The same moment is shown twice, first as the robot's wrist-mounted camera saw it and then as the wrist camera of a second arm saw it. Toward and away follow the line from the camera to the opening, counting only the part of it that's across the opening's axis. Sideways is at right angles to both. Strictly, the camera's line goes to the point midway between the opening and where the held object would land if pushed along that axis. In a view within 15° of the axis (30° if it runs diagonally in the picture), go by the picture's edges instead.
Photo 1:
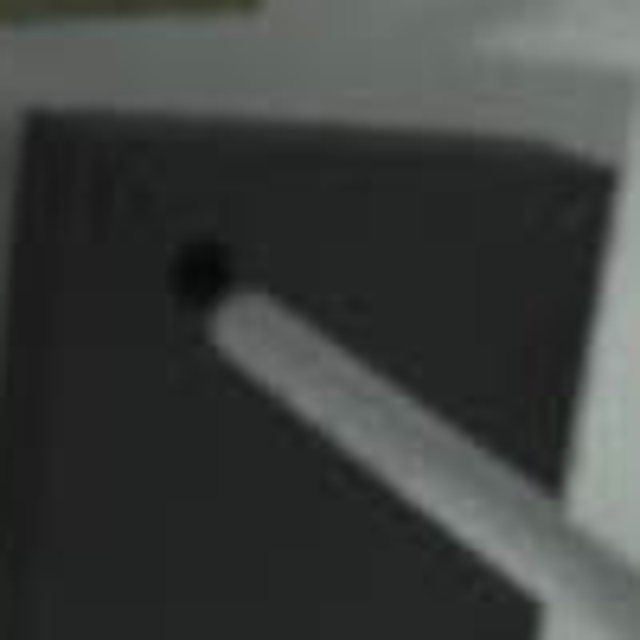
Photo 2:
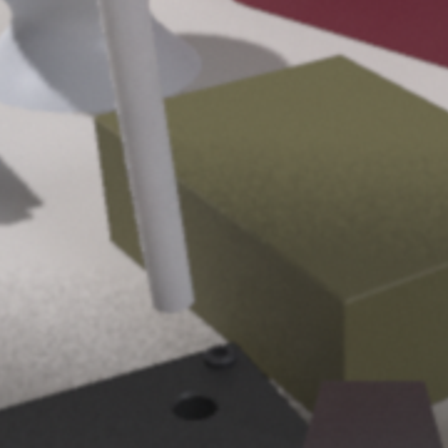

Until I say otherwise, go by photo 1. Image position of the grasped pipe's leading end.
(244, 325)
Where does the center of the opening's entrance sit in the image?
(204, 276)
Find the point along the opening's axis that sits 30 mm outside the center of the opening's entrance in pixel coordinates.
(321, 344)
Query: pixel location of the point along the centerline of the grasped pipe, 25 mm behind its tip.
(352, 405)
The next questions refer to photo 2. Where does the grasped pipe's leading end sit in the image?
(172, 301)
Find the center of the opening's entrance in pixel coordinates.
(195, 405)
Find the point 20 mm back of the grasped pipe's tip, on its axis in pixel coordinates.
(154, 190)
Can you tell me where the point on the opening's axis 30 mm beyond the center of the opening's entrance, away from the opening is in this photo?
(180, 249)
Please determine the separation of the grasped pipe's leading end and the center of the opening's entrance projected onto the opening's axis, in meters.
0.0190
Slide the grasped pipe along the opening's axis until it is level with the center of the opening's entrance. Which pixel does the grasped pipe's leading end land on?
(182, 396)
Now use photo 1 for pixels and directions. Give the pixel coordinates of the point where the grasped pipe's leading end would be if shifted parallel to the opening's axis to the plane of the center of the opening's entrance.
(175, 283)
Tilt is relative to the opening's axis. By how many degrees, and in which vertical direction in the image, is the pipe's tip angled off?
3° up
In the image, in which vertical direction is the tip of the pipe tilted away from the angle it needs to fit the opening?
Up
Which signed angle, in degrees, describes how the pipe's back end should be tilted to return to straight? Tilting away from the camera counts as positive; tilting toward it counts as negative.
-2°
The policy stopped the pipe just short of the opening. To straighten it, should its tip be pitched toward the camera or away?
Its tip should be pitched away from the camera.
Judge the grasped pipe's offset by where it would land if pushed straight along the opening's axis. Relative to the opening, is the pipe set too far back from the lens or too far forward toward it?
Too far forward toward the lens, 2.7 mm.
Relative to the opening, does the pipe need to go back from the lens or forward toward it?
Back from the lens, 2.7 mm.
